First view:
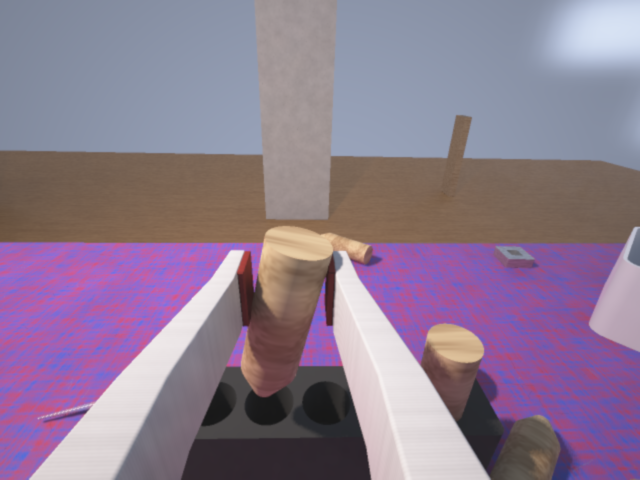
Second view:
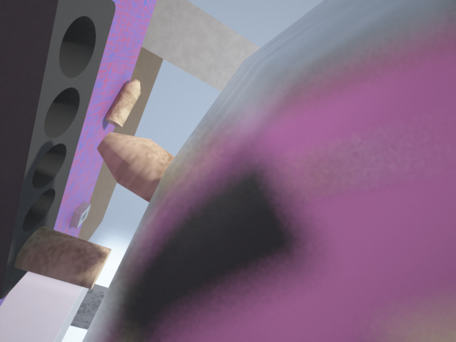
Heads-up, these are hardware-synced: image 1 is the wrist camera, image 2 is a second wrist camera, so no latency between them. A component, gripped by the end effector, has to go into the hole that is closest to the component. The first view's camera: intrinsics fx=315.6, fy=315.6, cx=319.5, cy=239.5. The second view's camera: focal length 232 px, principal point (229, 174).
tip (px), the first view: (264, 387)
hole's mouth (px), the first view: (269, 402)
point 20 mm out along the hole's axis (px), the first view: (267, 371)
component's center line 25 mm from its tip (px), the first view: (274, 343)
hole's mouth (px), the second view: (63, 113)
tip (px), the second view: (104, 140)
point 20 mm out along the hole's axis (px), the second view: (112, 135)
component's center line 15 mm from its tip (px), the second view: (137, 162)
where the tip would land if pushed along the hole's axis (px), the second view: (50, 116)
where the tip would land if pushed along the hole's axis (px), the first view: (266, 418)
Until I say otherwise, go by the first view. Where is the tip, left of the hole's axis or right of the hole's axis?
left
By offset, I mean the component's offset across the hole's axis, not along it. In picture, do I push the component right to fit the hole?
Yes
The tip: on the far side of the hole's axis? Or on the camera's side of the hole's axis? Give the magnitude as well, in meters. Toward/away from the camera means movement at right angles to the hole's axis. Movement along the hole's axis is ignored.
0.0078 m to the camera's side
